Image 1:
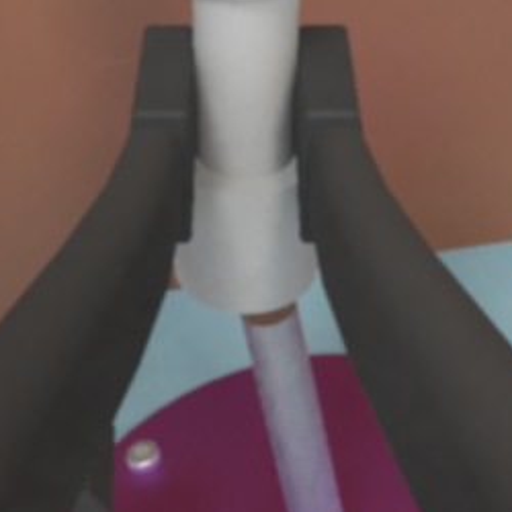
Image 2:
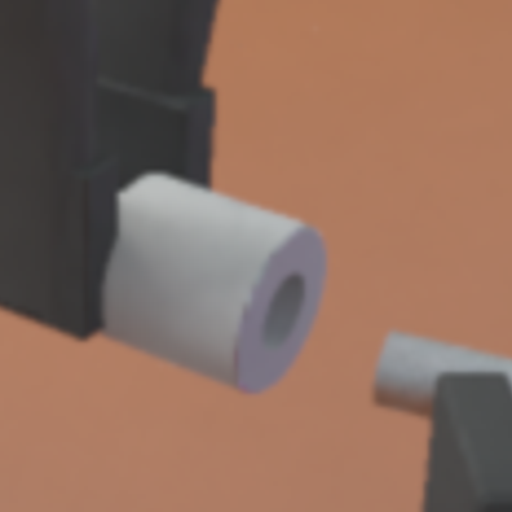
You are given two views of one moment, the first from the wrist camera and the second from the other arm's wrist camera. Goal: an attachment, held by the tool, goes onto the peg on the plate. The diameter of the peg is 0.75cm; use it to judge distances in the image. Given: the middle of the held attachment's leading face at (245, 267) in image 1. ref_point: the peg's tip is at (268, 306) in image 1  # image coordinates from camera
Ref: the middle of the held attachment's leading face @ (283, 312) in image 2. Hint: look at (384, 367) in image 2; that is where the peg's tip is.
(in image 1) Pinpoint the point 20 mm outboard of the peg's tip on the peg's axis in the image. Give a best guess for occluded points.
(239, 181)
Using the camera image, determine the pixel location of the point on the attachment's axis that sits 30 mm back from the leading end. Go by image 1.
(245, 55)
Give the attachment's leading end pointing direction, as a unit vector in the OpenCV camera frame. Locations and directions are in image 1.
[0.00, 0.87, 0.49]
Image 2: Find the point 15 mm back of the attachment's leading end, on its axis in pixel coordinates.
(153, 264)
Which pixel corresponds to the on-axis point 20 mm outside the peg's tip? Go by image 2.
(191, 319)
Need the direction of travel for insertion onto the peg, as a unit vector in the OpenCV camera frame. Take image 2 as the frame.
[0.91, 0.25, -0.32]
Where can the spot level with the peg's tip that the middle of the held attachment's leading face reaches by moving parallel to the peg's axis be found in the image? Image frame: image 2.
(385, 337)
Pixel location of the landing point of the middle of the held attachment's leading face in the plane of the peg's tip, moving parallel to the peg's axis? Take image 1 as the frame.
(260, 329)
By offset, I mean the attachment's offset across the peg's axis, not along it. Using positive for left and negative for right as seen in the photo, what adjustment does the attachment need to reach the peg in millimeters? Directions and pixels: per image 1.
-2 mm
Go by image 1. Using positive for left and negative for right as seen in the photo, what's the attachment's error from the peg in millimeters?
+2 mm
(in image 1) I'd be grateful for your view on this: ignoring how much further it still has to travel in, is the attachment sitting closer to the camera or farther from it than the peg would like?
closer
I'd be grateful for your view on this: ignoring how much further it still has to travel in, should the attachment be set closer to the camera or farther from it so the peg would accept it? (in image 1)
farther
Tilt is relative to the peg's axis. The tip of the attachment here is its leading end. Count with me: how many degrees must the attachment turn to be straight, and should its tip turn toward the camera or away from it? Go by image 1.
2 degrees, toward the camera.
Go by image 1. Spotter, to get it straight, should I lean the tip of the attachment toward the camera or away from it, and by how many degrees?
Toward the camera, 2°
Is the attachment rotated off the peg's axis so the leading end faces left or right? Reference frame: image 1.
Left
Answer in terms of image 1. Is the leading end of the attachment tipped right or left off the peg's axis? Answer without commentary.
Left
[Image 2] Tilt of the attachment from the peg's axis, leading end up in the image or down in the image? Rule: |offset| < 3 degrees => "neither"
Down
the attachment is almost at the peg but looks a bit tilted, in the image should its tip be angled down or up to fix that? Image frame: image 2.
its tip should be angled up.
